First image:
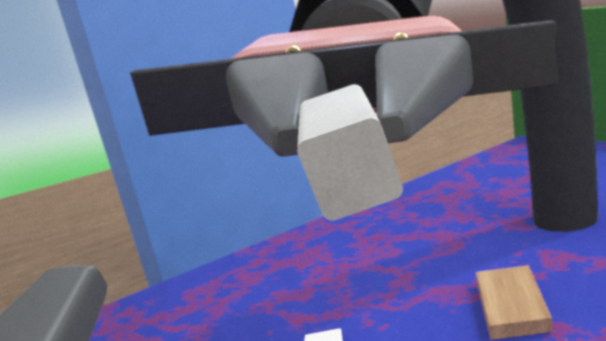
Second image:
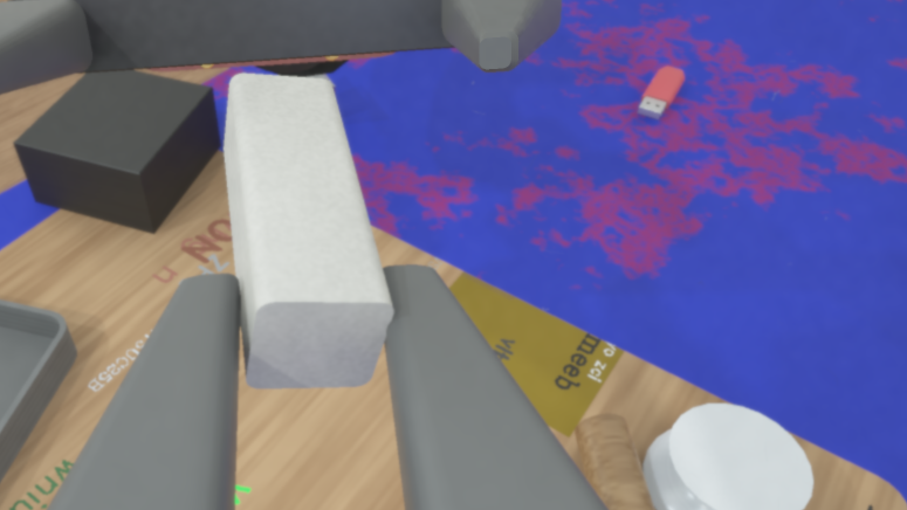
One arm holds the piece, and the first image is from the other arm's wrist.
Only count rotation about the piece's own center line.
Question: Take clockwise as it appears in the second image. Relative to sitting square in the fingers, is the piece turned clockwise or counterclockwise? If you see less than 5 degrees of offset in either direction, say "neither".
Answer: clockwise
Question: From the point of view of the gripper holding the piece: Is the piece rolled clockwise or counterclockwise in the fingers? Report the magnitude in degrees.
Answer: clockwise, 11 degrees
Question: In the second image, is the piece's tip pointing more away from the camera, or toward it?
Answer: away
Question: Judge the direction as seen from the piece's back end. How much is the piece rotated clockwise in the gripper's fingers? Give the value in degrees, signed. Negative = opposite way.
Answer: 11
